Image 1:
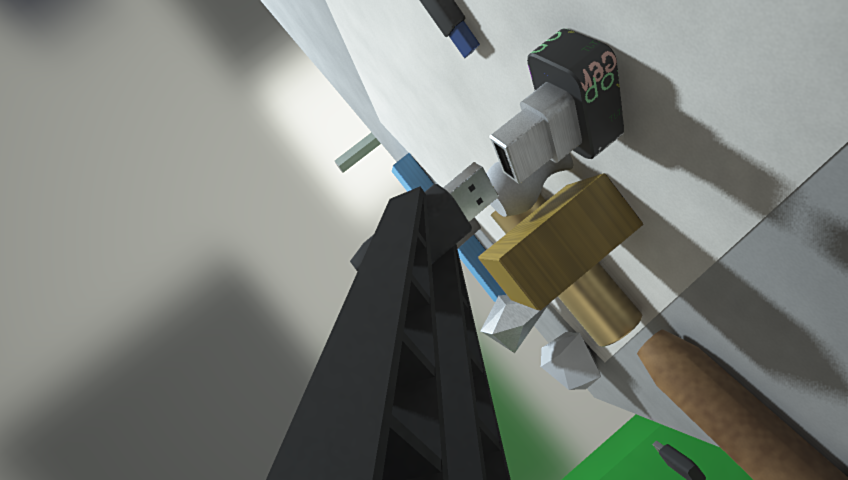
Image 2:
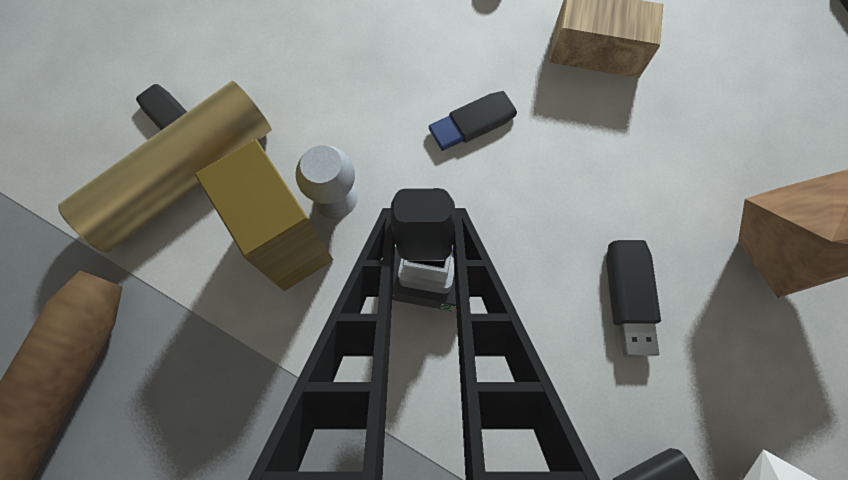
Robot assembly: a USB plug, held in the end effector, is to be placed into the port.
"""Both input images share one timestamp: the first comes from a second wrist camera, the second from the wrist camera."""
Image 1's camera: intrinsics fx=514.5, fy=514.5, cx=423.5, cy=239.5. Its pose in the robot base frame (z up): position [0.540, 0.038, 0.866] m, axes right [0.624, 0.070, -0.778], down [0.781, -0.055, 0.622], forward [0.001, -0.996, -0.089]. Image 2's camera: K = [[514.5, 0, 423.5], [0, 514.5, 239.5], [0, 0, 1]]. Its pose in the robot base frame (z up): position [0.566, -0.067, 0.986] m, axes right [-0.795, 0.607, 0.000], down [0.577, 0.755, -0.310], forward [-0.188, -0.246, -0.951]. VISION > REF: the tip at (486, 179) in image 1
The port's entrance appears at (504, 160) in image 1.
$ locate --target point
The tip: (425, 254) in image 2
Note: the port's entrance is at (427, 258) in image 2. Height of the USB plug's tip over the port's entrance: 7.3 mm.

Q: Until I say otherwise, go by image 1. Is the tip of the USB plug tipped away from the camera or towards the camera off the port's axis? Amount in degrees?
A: 0.1° towards
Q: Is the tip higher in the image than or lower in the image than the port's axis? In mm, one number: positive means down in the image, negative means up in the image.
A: +1.0
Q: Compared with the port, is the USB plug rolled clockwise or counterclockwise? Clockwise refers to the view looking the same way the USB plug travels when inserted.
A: counterclockwise
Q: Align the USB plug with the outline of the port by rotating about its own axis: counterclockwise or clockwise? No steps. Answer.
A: clockwise
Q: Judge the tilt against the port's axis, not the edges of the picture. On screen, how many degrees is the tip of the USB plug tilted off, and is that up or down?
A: 1.5°, up
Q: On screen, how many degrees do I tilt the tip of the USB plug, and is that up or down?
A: 1.5°, down
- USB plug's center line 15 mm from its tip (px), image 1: (446, 213)
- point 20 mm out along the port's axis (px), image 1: (449, 204)
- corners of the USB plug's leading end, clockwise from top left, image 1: (473, 161), (482, 166), (499, 196), (490, 191)
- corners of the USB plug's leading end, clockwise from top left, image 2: (406, 247), (444, 247), (444, 261), (406, 261)
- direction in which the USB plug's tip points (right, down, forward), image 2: [0.02, 0.30, 0.95]
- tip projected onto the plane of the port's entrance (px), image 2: (425, 260)
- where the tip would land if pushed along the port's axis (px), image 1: (506, 163)
